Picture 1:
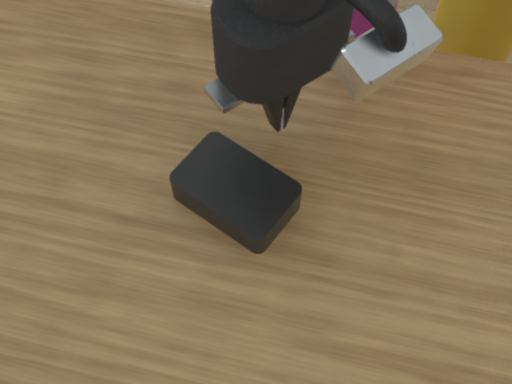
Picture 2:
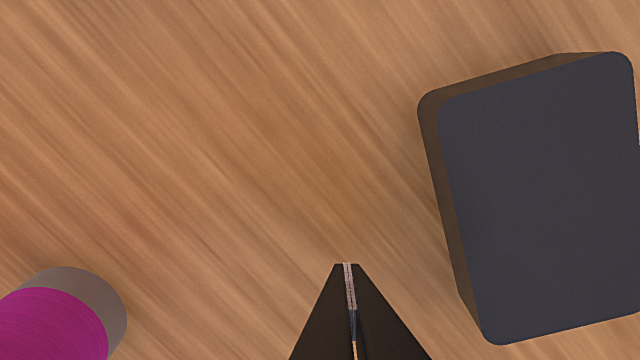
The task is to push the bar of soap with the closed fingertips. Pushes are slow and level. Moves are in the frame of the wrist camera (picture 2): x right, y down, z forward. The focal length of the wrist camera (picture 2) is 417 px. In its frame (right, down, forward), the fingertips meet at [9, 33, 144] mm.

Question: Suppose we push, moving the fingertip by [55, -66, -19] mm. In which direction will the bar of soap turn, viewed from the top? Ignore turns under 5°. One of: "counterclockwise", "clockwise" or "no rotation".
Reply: clockwise
